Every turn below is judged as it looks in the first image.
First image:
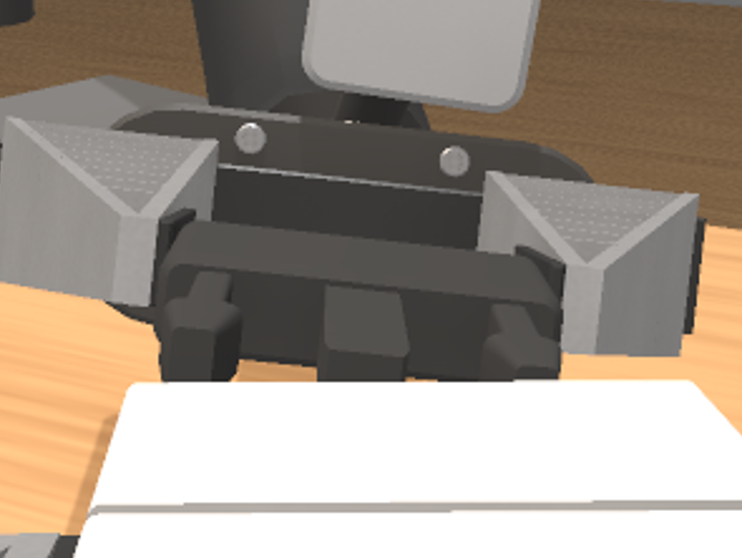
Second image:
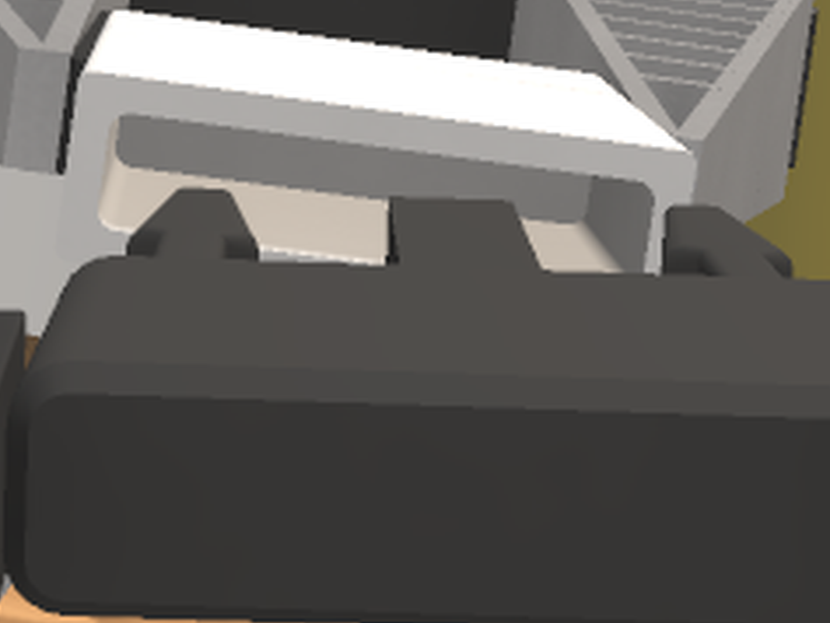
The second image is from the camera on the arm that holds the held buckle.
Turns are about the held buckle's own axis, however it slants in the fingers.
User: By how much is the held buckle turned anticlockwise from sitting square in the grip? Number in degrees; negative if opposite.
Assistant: 0

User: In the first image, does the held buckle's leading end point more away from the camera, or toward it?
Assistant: Toward
